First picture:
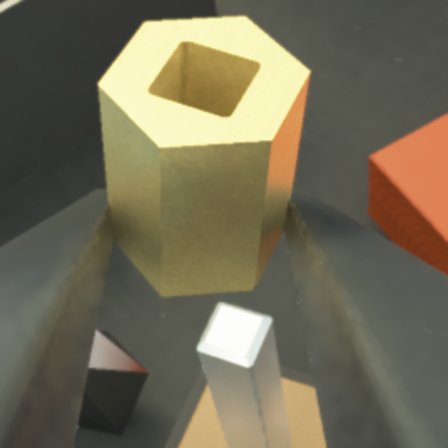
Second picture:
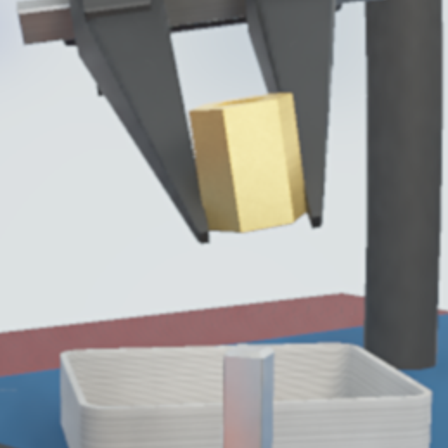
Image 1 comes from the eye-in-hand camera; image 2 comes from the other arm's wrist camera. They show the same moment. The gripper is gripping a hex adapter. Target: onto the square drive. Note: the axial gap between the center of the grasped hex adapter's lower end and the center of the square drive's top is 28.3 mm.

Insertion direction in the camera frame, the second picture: [-0.01, 0.98, 0.19]
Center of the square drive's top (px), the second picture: (249, 347)
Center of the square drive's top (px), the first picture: (233, 329)
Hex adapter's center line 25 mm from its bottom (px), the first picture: (204, 90)
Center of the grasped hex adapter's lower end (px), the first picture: (199, 233)
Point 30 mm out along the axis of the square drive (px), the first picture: (208, 218)
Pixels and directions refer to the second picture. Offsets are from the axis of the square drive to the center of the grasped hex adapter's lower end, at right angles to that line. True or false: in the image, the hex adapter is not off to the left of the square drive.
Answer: True
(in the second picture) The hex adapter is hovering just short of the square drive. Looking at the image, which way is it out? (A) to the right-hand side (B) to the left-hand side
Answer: A
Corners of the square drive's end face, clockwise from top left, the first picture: (220, 302), (266, 316), (247, 358), (201, 343)
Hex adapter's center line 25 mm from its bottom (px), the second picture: (241, 110)
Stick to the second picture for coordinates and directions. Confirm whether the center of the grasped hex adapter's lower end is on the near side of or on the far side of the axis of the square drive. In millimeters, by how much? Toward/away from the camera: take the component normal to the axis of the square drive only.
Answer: Far side, 1.1 mm
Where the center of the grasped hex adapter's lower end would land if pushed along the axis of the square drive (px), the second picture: (255, 346)
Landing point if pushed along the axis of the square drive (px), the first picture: (224, 335)
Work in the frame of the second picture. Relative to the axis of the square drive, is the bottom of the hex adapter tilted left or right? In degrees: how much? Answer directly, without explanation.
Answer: Right, 9 degrees
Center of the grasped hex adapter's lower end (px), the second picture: (257, 222)
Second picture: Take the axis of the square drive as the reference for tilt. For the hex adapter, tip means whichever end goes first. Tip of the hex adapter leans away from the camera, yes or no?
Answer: Yes
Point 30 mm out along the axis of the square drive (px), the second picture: (251, 215)
